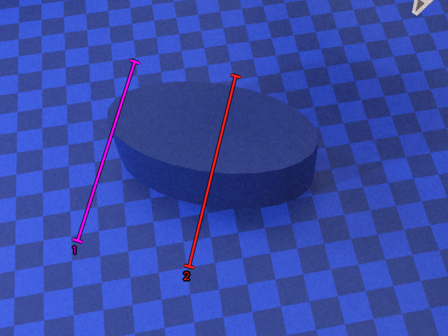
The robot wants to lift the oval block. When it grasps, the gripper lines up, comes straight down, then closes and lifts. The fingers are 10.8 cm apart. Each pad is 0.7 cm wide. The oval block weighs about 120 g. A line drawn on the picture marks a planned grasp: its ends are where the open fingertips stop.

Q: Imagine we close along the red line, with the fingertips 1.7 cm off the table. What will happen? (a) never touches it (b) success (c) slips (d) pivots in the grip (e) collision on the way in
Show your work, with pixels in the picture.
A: Open fingertips: [189, 266] and [235, 76]
Way in: clear.
The fingers overlap it by 1.8 cm from their tips.
Width at the pads: 4.9 cm
Once gripped, the pads press on it head-on.
Weight: about 120 g
Center of mass: [213, 145], 0.2 cm horizontally from the middle of where it's gripped
The pads can hold that.
Answer: b
